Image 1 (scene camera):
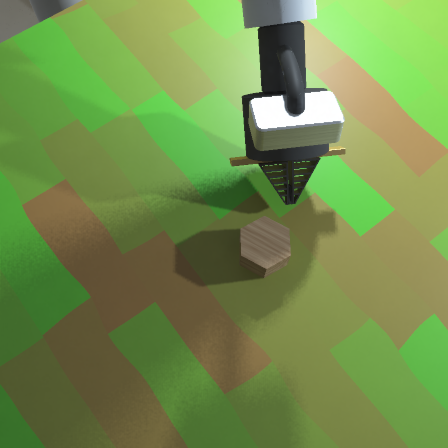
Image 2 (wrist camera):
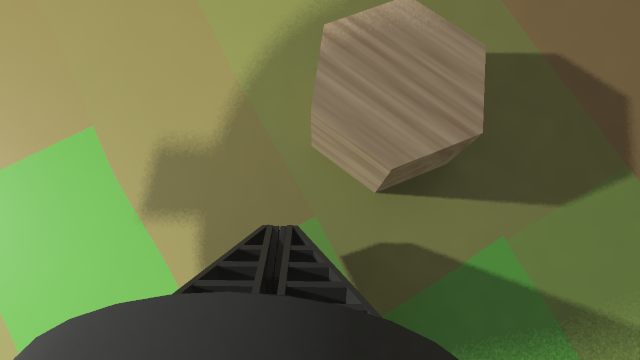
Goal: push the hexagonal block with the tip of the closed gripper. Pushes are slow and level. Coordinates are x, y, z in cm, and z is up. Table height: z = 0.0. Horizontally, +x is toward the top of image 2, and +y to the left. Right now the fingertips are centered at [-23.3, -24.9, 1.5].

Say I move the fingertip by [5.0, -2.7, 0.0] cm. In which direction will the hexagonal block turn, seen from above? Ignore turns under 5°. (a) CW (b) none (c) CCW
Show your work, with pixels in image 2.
The push goes from [280, 236] to [368, 78].
In image 2, it goes mostly up.
The center of mass is at [390, 100].
The push's line passes left of the center of mass.
Pushing up, left of the center of mass, turns it clockwise.
Answer: a

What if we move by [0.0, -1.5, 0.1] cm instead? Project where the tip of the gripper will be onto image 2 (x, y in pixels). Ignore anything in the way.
[333, 235]

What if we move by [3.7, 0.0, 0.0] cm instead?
[283, 115]
